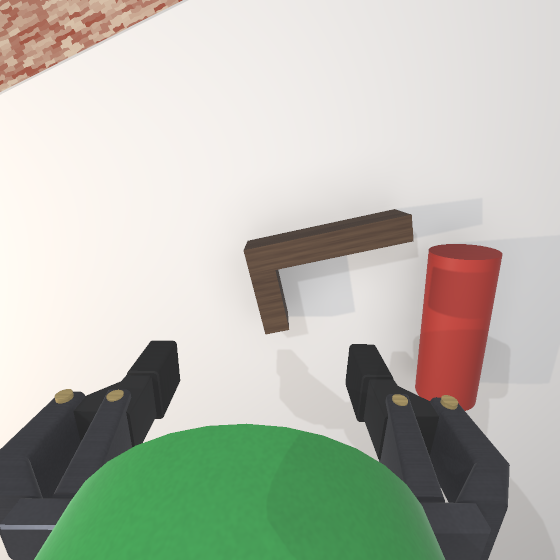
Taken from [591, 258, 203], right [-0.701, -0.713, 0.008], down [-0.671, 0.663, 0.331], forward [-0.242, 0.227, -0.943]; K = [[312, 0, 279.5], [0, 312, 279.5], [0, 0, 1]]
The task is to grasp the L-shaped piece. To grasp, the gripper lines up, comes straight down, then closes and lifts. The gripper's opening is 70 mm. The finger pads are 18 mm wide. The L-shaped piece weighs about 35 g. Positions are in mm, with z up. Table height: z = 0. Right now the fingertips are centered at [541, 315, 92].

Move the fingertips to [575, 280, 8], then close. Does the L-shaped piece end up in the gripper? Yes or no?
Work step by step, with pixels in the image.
Open fingertips: [213, 214] and [326, 217]
Their height above the table: 8 mm
Way in: a finger hits the L-shaped piece at [330, 236].
Answer: No
